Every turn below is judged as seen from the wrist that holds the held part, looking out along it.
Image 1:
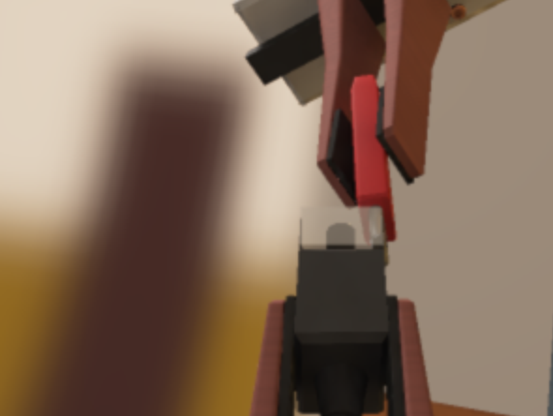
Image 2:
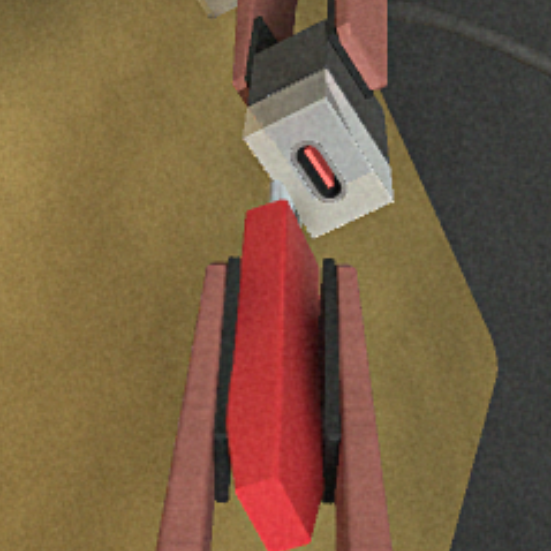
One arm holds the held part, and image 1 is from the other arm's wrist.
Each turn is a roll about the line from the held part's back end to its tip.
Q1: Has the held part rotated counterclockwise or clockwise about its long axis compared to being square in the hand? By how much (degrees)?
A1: Counterclockwise, 23 deg
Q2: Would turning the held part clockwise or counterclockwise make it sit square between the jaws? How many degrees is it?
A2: Clockwise, 23 deg
